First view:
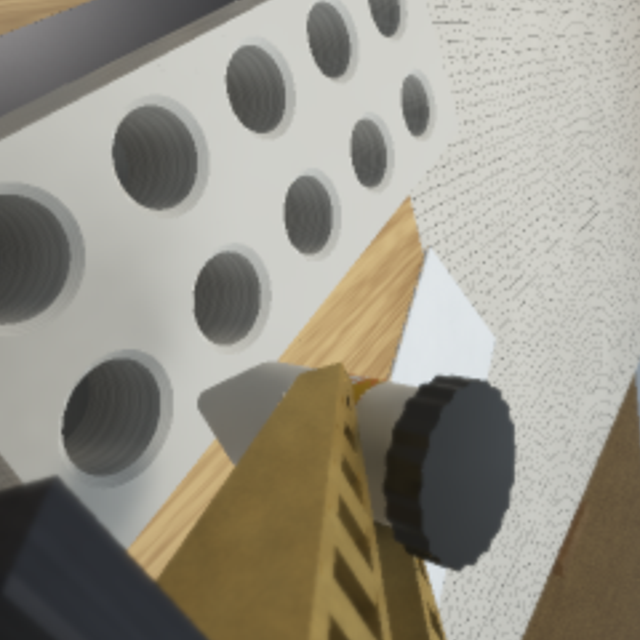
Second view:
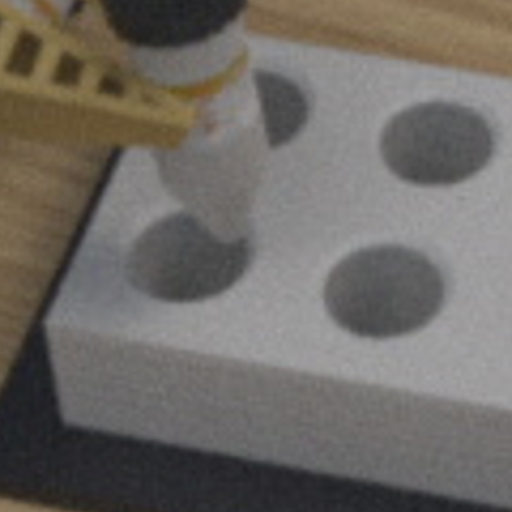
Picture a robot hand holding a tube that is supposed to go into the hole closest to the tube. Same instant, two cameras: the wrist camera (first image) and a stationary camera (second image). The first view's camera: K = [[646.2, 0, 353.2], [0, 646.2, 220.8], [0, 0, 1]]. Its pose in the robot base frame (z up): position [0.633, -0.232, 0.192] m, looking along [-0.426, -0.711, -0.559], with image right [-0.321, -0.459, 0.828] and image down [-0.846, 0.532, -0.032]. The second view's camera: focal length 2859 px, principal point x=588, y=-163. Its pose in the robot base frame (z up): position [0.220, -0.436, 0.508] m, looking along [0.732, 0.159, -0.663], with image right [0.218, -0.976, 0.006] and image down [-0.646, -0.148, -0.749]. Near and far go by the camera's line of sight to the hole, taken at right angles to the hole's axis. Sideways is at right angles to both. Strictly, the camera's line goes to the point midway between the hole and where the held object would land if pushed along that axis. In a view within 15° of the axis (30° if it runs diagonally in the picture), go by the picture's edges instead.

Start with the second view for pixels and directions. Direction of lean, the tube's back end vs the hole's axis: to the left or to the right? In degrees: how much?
5° left
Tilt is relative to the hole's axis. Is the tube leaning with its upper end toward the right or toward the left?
Its upper end is leaning toward the left.
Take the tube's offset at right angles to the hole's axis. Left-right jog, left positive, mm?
8 mm
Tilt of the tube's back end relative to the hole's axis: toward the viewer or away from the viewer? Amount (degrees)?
6° away
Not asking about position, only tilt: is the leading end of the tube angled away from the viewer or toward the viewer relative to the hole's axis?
toward
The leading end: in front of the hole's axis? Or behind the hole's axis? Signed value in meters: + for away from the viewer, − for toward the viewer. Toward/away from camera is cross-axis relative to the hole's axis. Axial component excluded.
-0.009
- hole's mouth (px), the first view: x=120, y=417
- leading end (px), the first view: x=207, y=401
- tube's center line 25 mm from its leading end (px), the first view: x=289, y=423
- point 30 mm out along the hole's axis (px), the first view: x=226, y=440
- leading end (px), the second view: x=230, y=233
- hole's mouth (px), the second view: x=188, y=249
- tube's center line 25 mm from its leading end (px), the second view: x=208, y=136
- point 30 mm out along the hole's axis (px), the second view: x=174, y=144
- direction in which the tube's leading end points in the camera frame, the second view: [0.09, 0.80, 0.59]
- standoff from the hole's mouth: 0.013 m
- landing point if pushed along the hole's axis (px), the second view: x=235, y=276
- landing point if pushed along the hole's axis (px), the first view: x=167, y=394
